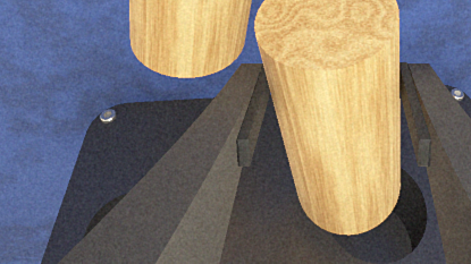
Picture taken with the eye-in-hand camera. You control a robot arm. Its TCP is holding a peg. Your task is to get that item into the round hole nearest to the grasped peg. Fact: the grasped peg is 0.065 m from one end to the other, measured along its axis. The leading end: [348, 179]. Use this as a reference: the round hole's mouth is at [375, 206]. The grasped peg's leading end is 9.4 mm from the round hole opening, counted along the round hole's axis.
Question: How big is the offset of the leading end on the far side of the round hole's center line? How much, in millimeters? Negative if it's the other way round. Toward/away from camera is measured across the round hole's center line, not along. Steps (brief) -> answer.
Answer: Leading end at [348, 179], round hole at [375, 206]
Gap along the axis ≈ 9.4 mm
Pushed straight in, it lands at [345, 196]
Its miss has a component of 1.0 px farther from the camera
Scale that way ≈ 3.28 px/mm
Offset = 1.0 / 3.28 = 0.3 mm
Answer: 0.3

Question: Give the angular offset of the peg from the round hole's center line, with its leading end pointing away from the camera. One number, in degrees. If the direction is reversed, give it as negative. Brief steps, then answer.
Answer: Leading end at [348, 179]
50 mm back along its center line: [333, 63]
If it were straight, that would be at [368, 62]
The difference has a component of 7.6 px closer to the camera
At about 3.34 px/mm, that's 7.6 / 3.34 = 2.3 mm
Its rear end leans asin(2.3 / 50) = 3° that way, so its leading end points farther from the camera
Answer: 3

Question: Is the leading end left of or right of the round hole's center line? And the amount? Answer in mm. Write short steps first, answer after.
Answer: Leading end at [348, 179], round hole at [375, 206]
Gap along the axis ≈ 9.4 mm
Pushed straight in, it lands at [345, 196]
Its miss has a component of 31.3 px left
Scale that way ≈ 3.37 px/mm
Offset = 31.3 / 3.37 = 9.3 mm
Answer: Left, 9.3 mm

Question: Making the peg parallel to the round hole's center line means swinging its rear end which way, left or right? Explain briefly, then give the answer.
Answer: Leading end at [348, 179]
50 mm back along its center line: [333, 63]
If it were straight, that would be at [368, 62]
The difference has a component of 34.2 px left
At about 4.4 px/mm, that's 34.2 / 4.4 = 7.8 mm
Its rear end leans asin(7.8 / 50) = 9° that way, so its leading end points right
Answer: Right
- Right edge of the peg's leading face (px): [399, 190]
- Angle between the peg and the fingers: 68°
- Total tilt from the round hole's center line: 9°
